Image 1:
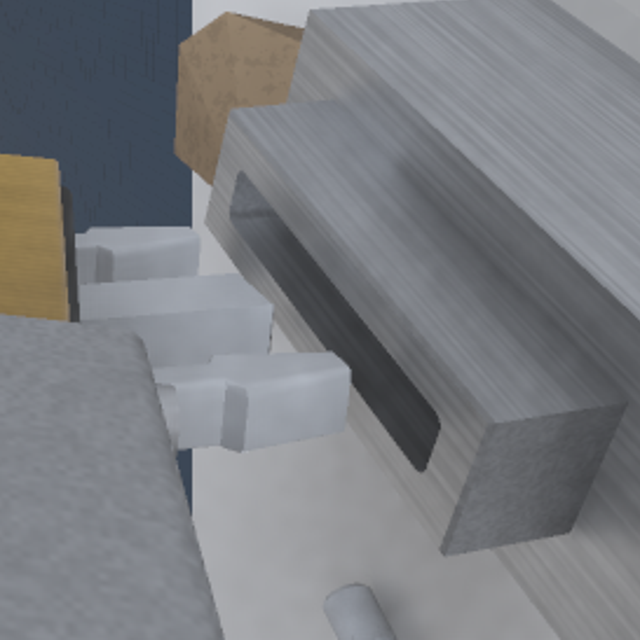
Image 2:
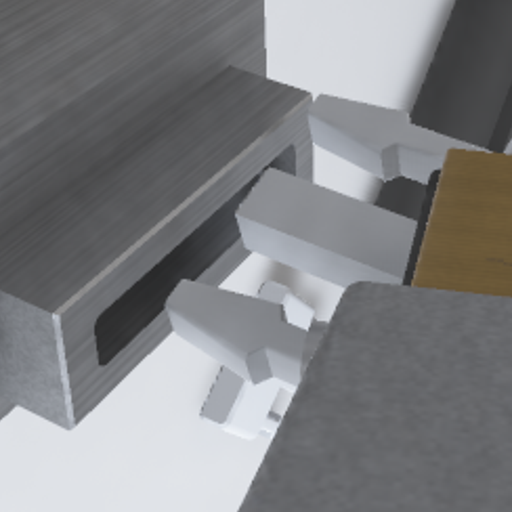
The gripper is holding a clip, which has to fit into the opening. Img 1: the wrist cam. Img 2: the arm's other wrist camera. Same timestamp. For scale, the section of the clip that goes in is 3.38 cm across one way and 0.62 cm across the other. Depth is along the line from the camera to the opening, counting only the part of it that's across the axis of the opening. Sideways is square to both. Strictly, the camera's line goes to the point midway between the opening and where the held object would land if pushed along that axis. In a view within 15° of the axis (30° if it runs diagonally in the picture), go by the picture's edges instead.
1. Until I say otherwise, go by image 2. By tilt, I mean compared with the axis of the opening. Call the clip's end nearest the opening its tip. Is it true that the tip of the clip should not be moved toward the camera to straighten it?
Yes

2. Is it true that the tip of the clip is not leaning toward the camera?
No

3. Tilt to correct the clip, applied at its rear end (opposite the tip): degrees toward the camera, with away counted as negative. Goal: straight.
2.4°

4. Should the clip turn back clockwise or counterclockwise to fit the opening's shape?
clockwise

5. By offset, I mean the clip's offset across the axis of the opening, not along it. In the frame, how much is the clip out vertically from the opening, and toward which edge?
6 mm, toward the top edge

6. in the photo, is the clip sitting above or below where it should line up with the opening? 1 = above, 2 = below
1

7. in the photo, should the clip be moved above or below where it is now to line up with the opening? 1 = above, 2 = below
2
